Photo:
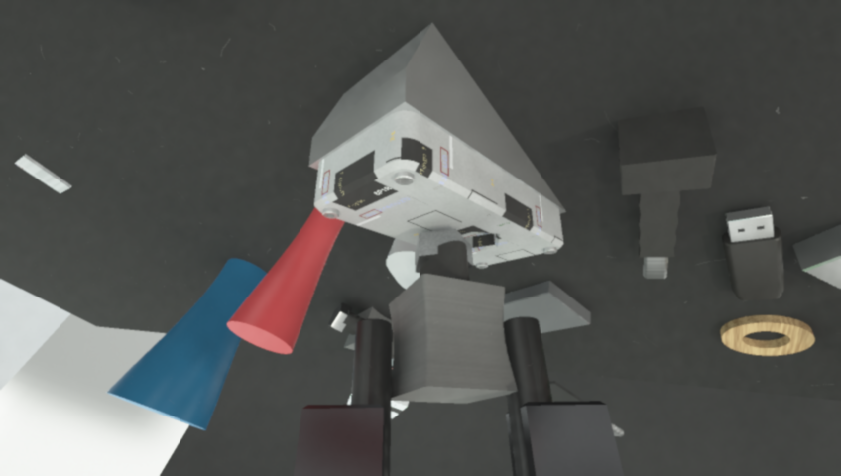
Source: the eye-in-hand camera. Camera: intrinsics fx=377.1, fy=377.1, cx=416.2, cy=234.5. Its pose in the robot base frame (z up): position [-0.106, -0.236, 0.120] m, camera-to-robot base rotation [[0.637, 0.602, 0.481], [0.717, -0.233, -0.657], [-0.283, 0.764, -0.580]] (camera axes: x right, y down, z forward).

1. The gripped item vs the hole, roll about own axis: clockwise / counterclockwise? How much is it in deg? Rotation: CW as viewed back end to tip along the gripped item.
counterclockwise, 22 degrees
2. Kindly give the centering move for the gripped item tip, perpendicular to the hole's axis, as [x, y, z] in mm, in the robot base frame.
[14.8, 0.8, -6.3]
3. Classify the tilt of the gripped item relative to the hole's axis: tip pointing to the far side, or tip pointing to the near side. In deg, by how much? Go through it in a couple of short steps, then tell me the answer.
If it were straight, the gripped item would be seen about 71° from end-on
It's seen about 61° from end-on
Its back end leans 71 - 61 = 10° to the near side, so its tip points to the far side
Answer: far side, 10 degrees
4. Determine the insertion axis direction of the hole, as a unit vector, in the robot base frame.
[-0.39, 0.00, -0.92]
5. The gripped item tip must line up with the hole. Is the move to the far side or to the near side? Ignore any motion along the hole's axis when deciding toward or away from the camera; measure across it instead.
far side
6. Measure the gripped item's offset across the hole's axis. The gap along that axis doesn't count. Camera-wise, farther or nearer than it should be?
Nearer
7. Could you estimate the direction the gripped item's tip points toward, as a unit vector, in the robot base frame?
[-0.29, -0.14, -0.95]
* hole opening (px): (469, 242)
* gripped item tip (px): (441, 242)
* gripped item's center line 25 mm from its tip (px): (444, 307)
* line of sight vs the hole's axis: 71 degrees
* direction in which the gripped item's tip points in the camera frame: [-0.01, -0.87, 0.50]
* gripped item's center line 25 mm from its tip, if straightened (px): (442, 311)
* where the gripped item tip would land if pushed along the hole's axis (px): (441, 232)
